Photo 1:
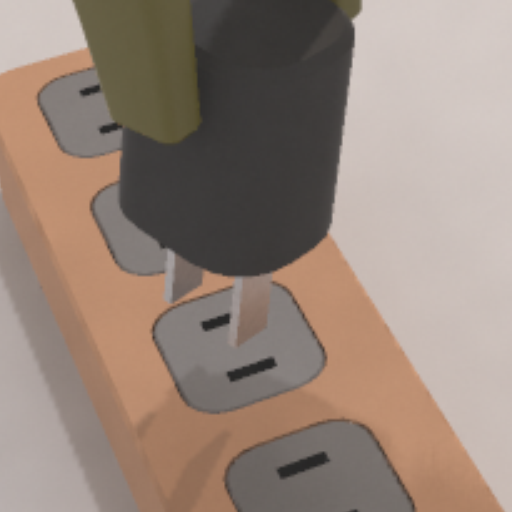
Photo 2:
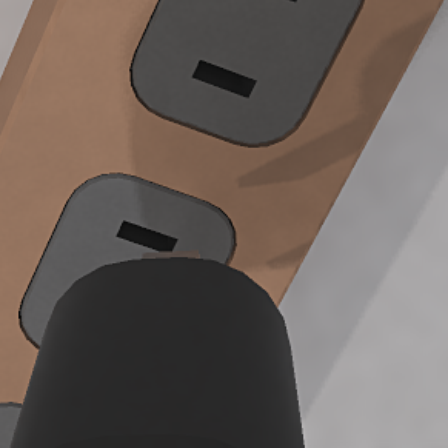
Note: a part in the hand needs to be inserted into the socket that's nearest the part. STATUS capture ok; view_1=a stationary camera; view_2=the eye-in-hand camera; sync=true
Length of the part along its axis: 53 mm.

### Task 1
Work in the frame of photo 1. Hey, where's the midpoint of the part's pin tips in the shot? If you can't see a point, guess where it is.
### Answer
(214, 315)
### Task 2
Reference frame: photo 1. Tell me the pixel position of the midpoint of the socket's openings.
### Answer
(238, 344)
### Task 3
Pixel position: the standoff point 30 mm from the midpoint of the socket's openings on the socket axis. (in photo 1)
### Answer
(210, 181)
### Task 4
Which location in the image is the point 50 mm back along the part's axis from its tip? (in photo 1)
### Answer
(242, 30)
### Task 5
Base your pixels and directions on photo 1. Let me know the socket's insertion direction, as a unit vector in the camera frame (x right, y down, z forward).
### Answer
[0.04, 0.85, 0.52]
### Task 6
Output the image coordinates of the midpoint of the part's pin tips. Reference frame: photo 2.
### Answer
(175, 309)
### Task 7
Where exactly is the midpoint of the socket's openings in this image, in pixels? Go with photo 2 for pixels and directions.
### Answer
(126, 280)
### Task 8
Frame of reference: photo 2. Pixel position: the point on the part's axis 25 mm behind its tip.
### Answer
(168, 424)
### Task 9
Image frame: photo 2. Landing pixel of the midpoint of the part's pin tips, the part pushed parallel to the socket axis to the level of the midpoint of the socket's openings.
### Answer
(167, 259)
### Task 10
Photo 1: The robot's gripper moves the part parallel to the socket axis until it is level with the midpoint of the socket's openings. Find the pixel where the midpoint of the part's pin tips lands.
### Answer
(224, 369)
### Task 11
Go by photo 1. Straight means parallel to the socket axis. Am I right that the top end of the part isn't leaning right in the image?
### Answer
No
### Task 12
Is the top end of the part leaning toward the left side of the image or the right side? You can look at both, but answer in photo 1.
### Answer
Right side
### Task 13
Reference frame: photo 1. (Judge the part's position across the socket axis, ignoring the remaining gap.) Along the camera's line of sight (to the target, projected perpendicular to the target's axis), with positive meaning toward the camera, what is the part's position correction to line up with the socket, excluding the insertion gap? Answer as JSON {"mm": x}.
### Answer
{"mm": -5.1}
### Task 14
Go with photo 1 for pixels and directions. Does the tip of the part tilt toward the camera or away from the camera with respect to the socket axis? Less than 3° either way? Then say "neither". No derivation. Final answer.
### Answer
Away
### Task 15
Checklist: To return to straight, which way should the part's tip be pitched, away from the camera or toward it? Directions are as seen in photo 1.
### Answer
The tip should be pitched 4.1° toward the camera.
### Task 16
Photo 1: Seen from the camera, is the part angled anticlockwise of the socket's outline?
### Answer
Yes
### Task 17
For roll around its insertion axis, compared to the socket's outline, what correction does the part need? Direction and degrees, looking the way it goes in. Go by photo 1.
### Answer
Clockwise 28.1°
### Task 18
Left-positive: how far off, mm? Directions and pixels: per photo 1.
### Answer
2.6 mm
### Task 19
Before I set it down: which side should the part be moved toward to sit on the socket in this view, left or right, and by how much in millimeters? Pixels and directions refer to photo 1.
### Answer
Right, 2.6 millimeters
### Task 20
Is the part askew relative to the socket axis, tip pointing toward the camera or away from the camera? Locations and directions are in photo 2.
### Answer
Away
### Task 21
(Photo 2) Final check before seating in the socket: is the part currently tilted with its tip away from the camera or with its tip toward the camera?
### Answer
It is tilted with its tip 10.7° away from the camera.
